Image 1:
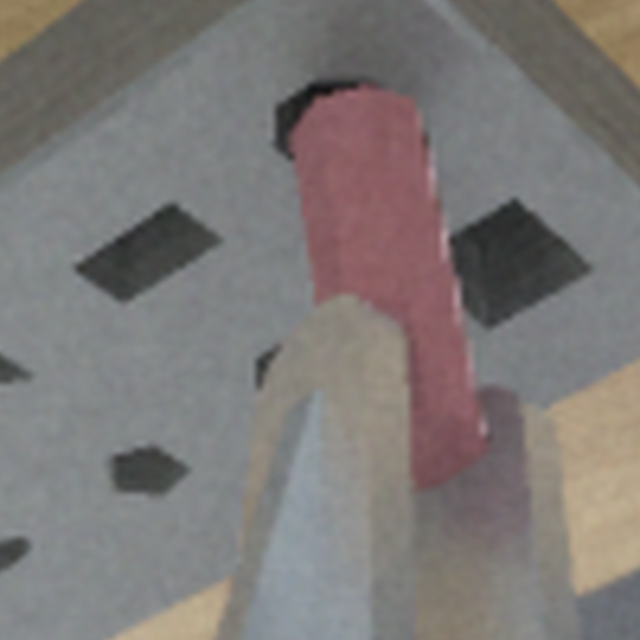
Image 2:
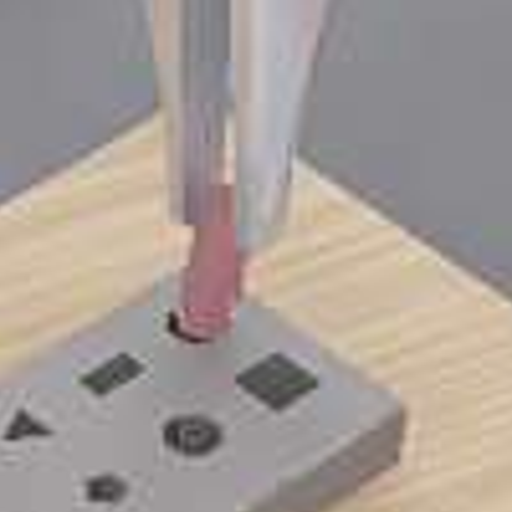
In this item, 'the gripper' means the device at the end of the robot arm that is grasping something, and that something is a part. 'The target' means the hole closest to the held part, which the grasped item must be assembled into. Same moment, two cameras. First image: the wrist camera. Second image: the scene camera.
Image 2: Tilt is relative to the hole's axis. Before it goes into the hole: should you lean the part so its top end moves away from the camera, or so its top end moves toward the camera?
away

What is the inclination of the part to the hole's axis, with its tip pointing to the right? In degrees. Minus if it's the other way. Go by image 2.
-6

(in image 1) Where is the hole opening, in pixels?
(340, 130)

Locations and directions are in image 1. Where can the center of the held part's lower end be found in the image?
(359, 134)

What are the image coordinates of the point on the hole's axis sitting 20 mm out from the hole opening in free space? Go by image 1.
(350, 330)

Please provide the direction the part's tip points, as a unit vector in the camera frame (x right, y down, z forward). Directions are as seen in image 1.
[-0.15, -0.83, 0.54]

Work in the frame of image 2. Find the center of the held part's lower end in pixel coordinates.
(203, 319)

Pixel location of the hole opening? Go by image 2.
(195, 323)

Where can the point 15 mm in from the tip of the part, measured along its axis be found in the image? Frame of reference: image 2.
(218, 259)

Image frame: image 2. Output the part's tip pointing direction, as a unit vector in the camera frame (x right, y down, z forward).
[-0.01, 0.61, 0.79]

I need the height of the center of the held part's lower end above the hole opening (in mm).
0.7

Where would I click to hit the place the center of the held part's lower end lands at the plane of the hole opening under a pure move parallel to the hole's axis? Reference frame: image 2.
(203, 322)

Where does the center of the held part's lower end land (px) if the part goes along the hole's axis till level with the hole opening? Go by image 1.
(358, 127)
